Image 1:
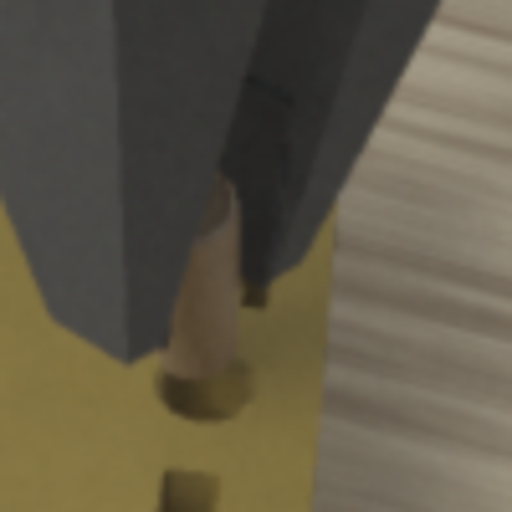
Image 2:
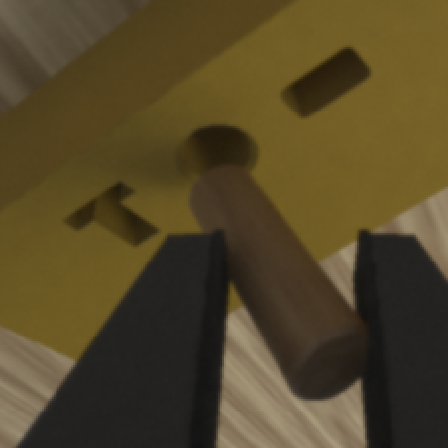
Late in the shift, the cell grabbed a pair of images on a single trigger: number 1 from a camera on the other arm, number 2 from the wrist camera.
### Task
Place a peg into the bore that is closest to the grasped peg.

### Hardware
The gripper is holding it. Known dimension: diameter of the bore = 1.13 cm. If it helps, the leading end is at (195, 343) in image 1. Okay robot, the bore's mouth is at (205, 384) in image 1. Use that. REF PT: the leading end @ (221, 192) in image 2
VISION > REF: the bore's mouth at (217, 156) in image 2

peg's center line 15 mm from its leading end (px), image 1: (192, 289)
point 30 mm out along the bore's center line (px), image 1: (221, 206)
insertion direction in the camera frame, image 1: [-0.01, 0.75, 0.67]
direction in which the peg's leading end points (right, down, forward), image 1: [0.09, 0.49, 0.87]
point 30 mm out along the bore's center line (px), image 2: (231, 321)
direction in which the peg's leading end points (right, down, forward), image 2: [-0.43, -0.41, 0.80]
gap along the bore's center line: 6.0 mm
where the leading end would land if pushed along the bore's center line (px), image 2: (218, 165)
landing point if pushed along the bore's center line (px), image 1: (193, 376)
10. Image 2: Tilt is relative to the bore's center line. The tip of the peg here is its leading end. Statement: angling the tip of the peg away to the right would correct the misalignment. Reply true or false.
true
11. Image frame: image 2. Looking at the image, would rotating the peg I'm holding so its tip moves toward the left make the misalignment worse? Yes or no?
Yes
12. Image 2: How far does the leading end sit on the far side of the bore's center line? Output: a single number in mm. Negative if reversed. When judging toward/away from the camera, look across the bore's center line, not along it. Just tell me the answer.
+2.0
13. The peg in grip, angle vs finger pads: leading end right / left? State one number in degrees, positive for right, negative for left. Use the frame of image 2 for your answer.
-26
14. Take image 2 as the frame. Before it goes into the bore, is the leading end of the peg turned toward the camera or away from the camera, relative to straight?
away
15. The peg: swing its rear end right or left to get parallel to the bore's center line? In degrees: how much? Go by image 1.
right, 3°
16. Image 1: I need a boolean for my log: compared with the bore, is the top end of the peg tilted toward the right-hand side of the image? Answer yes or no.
no
